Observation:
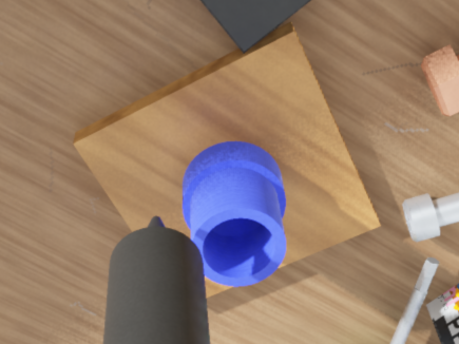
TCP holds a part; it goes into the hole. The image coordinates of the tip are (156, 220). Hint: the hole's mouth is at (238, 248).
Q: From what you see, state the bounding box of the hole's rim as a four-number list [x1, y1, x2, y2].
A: [202, 218, 275, 277]
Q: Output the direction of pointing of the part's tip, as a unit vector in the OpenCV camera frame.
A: [0.00, -0.60, 0.80]
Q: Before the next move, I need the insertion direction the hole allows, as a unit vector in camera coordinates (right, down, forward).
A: [0.02, -0.64, 0.77]
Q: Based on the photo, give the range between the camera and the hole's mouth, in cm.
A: 20.4 cm
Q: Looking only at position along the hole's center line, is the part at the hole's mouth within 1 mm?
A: No
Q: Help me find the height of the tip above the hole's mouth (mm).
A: 5.6 mm
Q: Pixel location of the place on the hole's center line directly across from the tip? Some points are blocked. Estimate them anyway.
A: (240, 262)
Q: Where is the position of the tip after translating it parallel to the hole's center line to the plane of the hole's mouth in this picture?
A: (156, 207)
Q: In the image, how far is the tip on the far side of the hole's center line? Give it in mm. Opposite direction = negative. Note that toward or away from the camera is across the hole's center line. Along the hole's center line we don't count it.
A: -13.0
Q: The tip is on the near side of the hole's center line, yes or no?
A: Yes
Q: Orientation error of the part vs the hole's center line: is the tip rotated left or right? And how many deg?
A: Left, 1°
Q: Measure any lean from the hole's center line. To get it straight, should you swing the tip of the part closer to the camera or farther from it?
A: closer
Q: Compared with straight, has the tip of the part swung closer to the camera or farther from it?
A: farther
